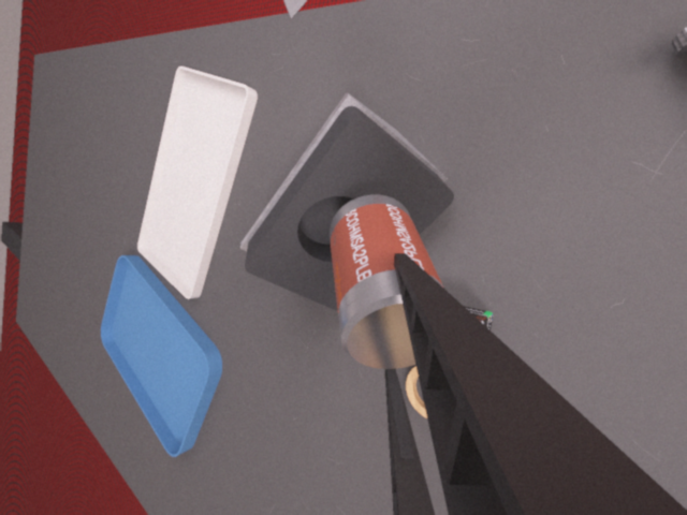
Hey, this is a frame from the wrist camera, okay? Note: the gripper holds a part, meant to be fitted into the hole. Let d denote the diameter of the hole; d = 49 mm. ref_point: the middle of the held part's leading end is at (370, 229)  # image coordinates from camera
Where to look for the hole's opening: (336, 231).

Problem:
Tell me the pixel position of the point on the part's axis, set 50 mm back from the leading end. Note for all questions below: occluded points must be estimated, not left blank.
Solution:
(388, 296)
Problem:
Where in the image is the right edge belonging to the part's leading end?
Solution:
(406, 219)
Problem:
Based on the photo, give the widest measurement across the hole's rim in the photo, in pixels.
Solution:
78 px
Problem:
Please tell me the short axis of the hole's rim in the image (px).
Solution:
65 px
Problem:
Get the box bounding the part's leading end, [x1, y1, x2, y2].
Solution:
[333, 196, 406, 257]
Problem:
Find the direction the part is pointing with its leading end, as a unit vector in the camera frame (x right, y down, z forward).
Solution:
[-0.10, -0.64, 0.77]
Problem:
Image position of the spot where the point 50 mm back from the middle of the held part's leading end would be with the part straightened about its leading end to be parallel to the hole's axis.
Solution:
(394, 293)
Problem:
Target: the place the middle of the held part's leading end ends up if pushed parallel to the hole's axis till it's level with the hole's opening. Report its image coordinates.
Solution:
(361, 207)
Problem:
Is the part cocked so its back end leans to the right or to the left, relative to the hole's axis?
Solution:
Left
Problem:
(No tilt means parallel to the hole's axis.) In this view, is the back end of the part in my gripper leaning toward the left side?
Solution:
Yes
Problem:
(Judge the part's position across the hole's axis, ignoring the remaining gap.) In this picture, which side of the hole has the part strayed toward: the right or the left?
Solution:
It has strayed toward the right.
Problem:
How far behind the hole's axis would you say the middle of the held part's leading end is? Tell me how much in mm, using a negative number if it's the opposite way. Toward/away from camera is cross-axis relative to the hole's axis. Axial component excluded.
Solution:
-11.1
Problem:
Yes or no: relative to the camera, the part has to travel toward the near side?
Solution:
No
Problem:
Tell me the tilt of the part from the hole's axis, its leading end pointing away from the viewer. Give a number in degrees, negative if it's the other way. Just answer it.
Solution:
-0.7
